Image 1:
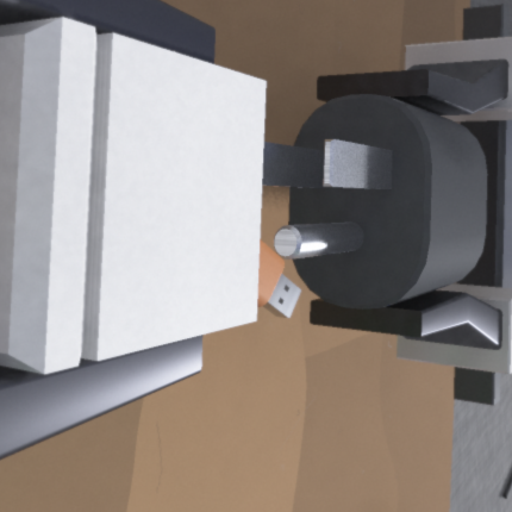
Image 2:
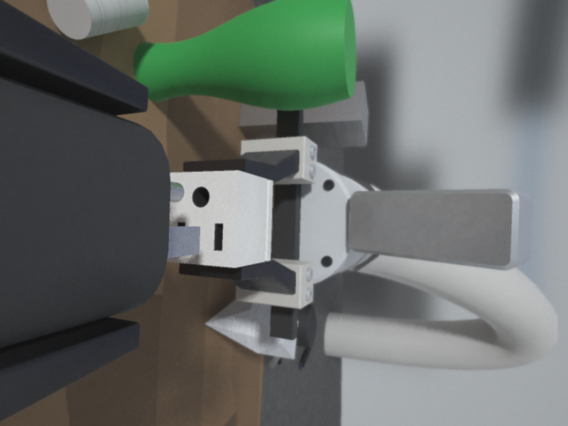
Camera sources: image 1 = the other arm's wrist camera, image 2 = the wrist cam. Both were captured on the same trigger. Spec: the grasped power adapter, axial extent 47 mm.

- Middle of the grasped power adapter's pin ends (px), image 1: (286, 199)
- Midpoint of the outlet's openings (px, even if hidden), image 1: (178, 197)
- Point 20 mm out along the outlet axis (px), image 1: (286, 200)
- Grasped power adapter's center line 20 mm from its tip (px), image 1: (360, 201)
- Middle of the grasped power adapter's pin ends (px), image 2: (176, 217)
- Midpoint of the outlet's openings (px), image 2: (200, 217)
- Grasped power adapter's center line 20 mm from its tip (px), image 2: (106, 215)
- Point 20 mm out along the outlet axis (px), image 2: (148, 215)
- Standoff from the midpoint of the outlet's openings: 15 mm
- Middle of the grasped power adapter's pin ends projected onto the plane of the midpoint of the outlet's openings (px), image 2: (211, 218)
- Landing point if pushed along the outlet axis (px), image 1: (205, 197)
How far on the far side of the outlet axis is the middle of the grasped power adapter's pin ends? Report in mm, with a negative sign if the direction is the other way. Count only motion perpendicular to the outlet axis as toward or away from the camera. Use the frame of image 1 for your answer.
-4
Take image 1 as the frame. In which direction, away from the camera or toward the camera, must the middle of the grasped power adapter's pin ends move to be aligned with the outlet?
Away
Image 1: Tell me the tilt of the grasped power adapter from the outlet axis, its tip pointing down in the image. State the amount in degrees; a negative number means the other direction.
1
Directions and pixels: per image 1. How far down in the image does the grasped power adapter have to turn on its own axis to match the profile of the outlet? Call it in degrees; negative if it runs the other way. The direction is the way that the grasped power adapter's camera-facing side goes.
0
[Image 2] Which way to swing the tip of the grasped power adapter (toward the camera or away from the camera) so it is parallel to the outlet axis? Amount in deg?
0 degrees
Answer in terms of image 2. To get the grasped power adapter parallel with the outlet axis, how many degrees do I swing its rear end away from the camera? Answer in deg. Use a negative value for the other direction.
0
